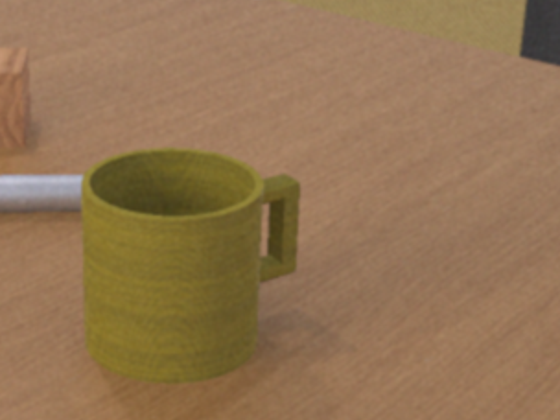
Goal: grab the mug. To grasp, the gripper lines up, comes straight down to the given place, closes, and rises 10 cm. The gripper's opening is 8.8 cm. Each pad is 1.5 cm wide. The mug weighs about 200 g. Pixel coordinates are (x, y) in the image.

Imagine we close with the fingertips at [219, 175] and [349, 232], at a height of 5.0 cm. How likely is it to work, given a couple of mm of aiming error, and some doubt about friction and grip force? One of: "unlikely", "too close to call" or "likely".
likely
